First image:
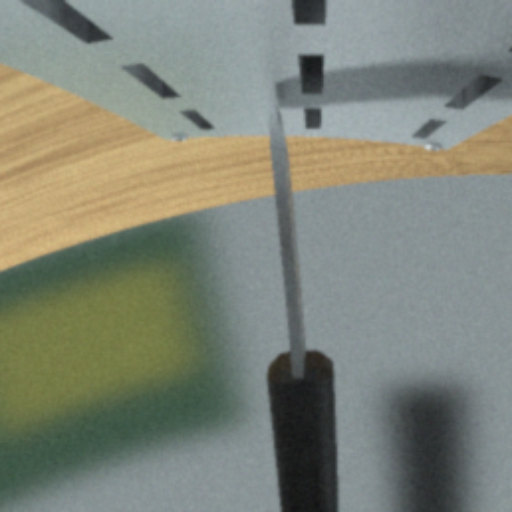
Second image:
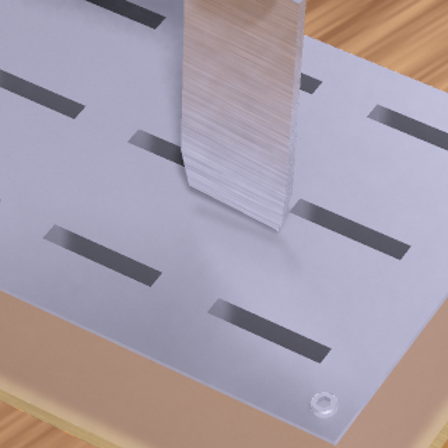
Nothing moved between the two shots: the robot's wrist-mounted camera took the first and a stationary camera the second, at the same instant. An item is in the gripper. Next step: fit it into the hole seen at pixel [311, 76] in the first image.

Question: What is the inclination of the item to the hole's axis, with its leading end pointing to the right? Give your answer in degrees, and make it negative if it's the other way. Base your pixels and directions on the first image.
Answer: -7

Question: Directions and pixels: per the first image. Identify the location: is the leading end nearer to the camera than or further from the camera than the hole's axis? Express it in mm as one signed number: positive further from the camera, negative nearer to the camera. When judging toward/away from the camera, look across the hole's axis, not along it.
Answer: 15.3

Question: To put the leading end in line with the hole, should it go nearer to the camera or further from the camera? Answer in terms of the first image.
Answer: Nearer

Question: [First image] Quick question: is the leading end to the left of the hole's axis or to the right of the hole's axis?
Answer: Left

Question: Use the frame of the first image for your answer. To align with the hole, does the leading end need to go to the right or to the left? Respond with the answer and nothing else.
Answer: Right

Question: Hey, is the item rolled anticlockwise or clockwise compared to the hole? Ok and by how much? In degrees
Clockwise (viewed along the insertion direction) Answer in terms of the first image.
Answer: 0°

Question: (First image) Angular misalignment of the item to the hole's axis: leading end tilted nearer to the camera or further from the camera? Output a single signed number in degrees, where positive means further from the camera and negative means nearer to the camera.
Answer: -5

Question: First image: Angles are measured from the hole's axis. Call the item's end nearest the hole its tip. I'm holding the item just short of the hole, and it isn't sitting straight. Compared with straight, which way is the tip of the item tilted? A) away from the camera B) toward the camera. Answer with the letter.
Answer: B

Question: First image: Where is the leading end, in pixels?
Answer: (275, 110)

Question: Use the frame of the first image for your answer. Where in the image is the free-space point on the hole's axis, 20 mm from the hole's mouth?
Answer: (309, 193)

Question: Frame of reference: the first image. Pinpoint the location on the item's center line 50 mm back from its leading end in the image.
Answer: (299, 354)

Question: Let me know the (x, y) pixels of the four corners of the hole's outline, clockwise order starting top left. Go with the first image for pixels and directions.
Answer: (297, 54), (324, 55), (322, 94), (302, 93)

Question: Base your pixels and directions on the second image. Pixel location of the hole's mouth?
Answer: (185, 158)

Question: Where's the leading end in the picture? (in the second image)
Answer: (234, 205)

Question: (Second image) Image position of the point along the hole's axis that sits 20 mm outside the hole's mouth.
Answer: (171, 76)

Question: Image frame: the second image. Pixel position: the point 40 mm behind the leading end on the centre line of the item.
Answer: (243, 27)

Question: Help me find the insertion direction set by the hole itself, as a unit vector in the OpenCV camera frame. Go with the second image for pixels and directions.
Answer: [0.03, 0.57, 0.82]

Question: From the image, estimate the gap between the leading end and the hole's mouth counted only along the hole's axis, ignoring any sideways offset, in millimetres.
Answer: 2.4 mm

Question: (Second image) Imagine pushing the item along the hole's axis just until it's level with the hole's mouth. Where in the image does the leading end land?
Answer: (236, 215)

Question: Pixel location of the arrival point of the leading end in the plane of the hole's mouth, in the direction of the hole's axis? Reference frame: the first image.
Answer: (275, 98)
